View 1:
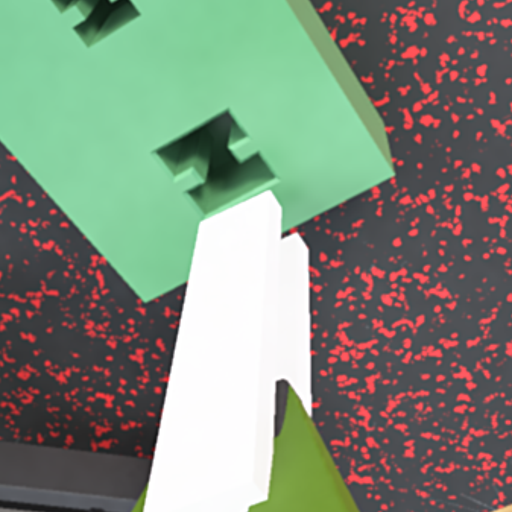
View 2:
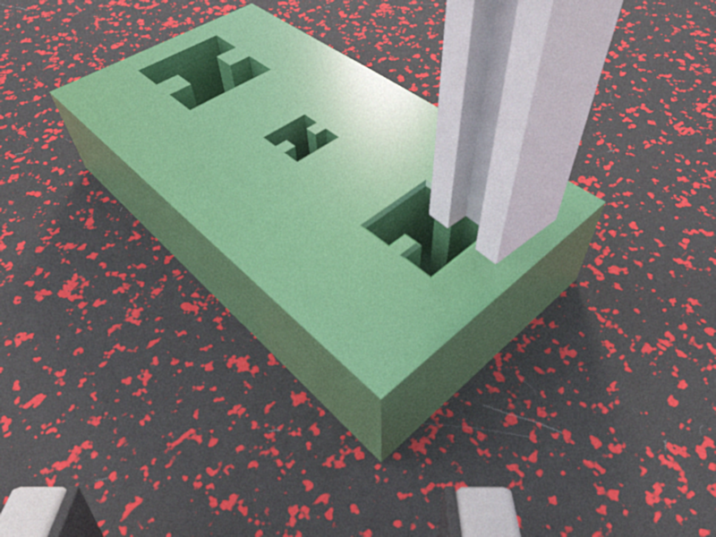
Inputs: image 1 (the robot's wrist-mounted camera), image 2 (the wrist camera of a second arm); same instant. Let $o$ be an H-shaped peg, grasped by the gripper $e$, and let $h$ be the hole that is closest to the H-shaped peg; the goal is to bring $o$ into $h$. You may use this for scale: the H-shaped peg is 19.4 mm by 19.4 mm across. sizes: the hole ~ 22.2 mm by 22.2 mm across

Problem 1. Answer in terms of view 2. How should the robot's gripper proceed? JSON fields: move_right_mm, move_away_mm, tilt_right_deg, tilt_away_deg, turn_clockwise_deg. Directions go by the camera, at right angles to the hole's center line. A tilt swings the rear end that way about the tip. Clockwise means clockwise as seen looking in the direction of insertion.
{"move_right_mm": -14.2, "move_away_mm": 7.5, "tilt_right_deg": 0, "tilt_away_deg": 0, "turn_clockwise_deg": -3}
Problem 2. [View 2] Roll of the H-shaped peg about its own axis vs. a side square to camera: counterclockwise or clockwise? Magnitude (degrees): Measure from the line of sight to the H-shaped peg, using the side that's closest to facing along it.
clockwise, 34°
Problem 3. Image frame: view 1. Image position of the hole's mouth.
[216, 166]
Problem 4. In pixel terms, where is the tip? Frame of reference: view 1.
[254, 236]
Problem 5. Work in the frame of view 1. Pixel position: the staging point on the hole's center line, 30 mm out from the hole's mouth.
[204, 231]
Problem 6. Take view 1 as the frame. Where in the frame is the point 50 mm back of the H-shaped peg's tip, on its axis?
[242, 379]
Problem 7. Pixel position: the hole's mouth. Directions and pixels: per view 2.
[428, 225]
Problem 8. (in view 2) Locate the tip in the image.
[492, 216]
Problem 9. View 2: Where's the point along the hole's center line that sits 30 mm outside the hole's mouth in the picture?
[436, 125]
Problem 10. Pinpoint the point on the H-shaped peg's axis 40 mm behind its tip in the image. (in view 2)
[524, 49]
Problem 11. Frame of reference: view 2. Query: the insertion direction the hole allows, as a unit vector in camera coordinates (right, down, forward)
[0.03, 0.64, 0.76]
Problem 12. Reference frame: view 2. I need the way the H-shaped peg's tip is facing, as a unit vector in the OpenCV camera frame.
[0.03, 0.64, 0.76]
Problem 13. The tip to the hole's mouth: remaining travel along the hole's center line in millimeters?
13.0 mm
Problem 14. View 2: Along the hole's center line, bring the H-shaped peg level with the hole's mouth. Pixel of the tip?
[484, 255]
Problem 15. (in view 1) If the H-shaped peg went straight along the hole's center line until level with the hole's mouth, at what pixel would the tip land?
[257, 208]
